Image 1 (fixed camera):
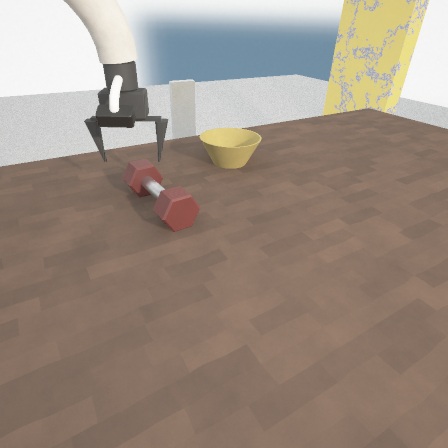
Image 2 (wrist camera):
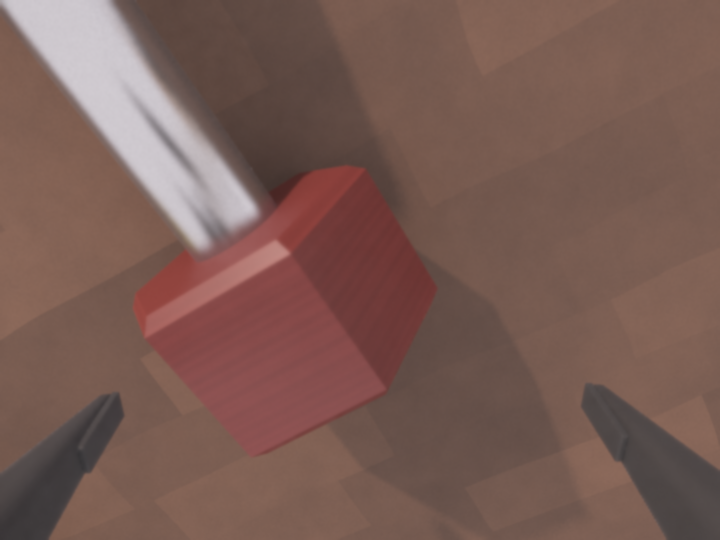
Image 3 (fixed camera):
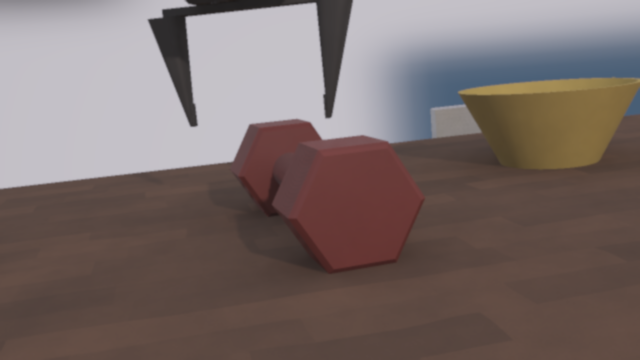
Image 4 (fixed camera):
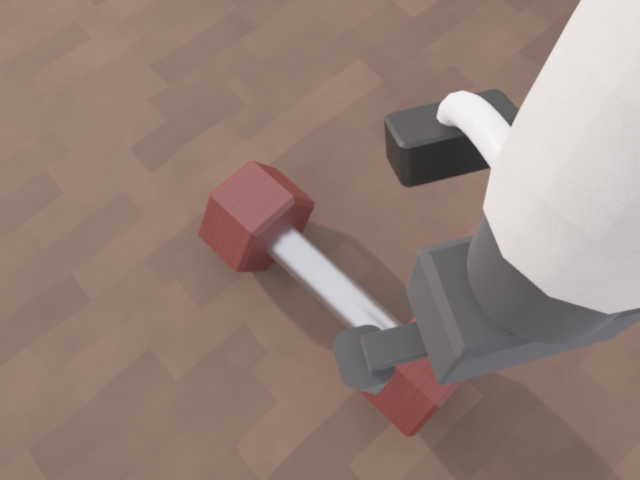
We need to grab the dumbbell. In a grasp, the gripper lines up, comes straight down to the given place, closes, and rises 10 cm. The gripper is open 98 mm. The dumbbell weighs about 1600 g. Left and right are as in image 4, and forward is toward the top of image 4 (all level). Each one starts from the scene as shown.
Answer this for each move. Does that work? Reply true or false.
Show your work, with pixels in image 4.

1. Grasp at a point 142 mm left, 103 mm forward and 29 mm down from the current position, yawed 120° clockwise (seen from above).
Open fingertips: (198, 286) and (246, 155)
Their height above the table: 32 mm
Way in: clear.
The fingers overlap it by 29 mm from their tips.
They meet a corner or a slope.
That's too steep for friction to hold.
Answer: false

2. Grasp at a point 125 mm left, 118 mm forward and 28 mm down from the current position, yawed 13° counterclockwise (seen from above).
Open fingertips: (182, 229) and (316, 166)
Their height above the table: 33 mm
Way in: clear.
The fingers overlap it by 28 mm from their tips.
They meet a corner or a slope.
That's too steep for friction to hold.
Answer: false
